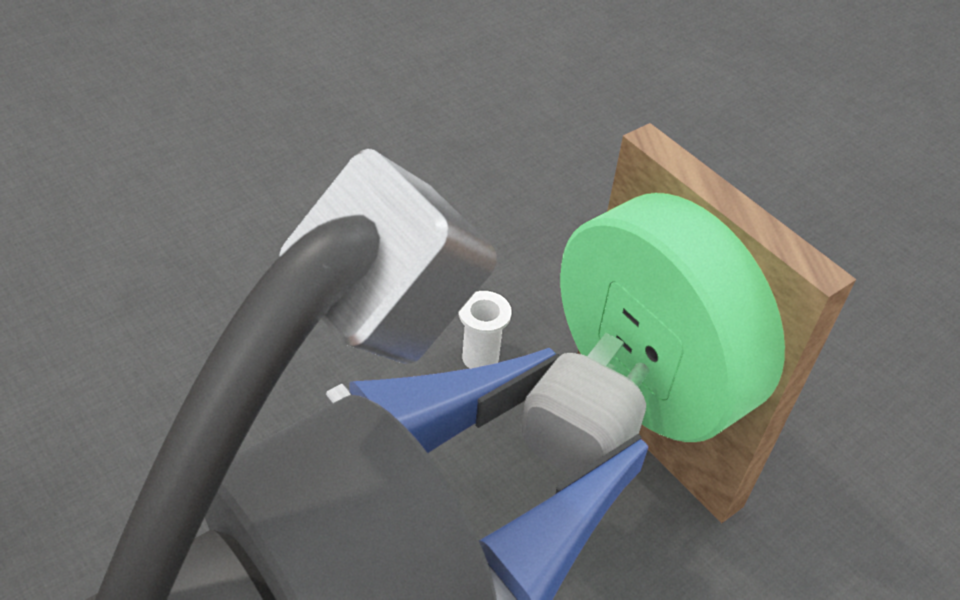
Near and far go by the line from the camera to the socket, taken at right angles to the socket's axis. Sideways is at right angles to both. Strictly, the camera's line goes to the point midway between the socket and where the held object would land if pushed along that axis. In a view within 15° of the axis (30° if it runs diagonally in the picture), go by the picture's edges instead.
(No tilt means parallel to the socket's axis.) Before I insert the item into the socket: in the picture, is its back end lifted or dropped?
Dropped
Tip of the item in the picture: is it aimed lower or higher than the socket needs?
higher
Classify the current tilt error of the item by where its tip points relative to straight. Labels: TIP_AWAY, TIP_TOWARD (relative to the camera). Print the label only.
TIP_AWAY
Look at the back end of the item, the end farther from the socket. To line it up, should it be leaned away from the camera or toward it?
Away
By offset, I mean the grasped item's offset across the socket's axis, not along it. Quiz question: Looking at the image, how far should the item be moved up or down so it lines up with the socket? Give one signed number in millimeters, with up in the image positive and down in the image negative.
+2.6 mm
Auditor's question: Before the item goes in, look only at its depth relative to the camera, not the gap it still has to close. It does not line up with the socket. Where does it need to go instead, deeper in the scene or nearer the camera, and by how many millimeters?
Nearer the camera, 4.2 mm
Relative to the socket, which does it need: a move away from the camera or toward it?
toward
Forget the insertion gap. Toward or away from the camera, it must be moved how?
Toward the camera
